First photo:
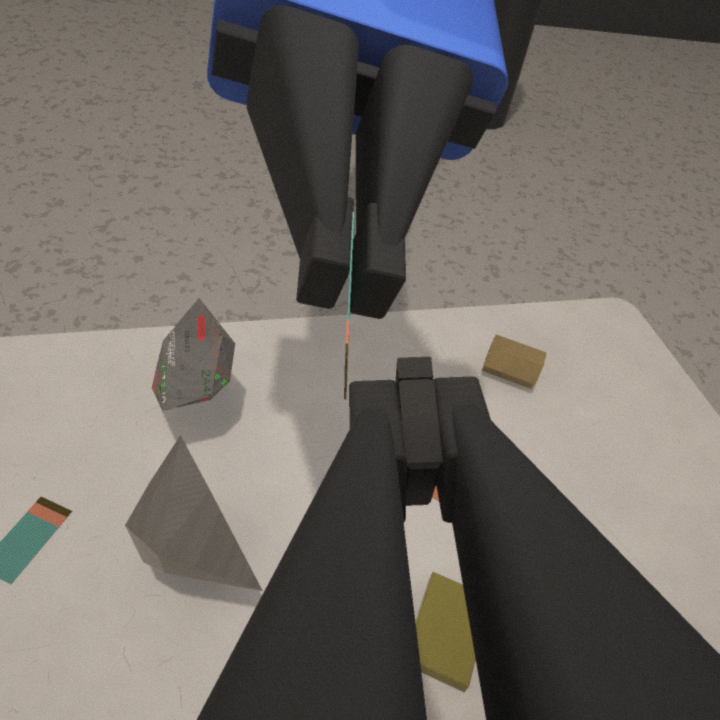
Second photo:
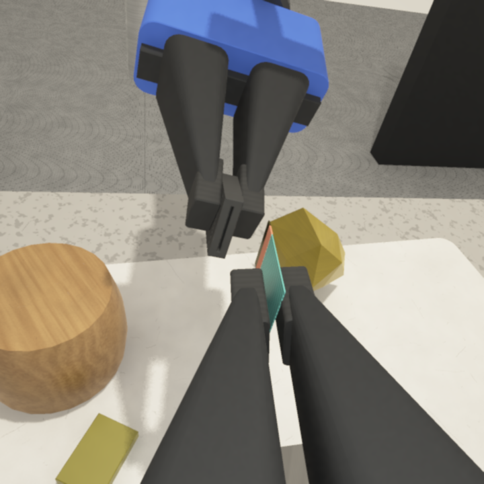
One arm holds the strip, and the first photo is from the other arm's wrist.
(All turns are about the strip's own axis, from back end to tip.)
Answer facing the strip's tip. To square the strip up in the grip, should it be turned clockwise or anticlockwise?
clockwise
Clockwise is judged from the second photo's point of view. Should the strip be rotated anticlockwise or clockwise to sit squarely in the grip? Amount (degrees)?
15.2 degrees anticlockwise
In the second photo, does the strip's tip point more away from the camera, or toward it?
away
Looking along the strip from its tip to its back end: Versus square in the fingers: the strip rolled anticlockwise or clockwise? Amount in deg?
15.2 degrees anticlockwise
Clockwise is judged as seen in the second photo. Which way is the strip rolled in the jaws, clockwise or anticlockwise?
clockwise
